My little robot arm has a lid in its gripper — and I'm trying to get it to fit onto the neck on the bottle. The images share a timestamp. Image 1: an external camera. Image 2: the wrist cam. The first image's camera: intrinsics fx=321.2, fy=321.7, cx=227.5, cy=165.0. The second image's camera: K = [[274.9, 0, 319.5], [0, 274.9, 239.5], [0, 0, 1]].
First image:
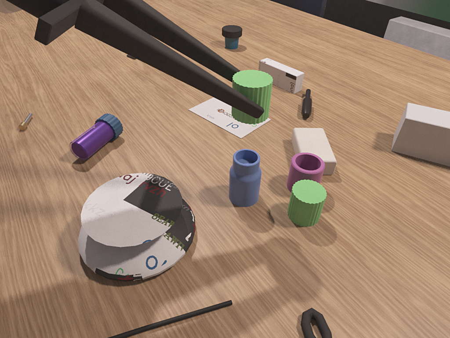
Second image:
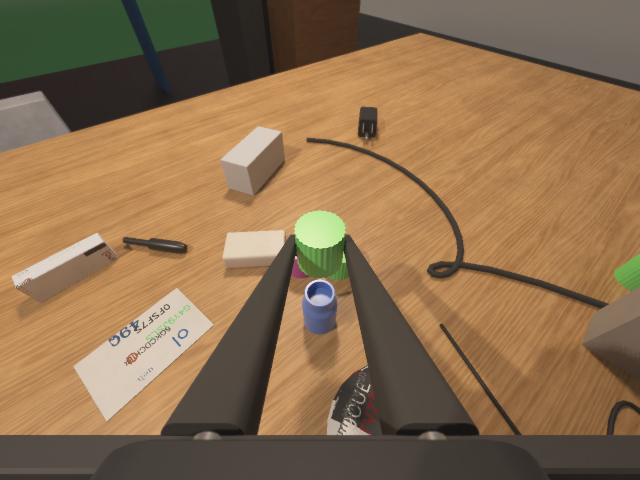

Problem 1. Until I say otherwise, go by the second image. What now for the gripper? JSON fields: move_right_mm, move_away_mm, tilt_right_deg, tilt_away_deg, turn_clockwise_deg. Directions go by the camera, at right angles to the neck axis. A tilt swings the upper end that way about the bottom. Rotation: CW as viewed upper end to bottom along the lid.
{"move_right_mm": -0.1, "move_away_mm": -0.1, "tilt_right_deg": 0, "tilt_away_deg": 0, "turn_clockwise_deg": 0}
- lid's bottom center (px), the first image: (250, 113)
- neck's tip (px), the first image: (246, 156)
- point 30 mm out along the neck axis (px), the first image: (249, 125)
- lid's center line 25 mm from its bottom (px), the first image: (252, 81)
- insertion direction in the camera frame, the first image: [-0.02, 0.76, 0.65]
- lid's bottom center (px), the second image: (319, 259)
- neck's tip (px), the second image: (319, 292)
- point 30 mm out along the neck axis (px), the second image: (319, 268)
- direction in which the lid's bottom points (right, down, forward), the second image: [0.00, 0.64, 0.77]
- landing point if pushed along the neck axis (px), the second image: (319, 292)
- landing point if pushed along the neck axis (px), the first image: (246, 157)
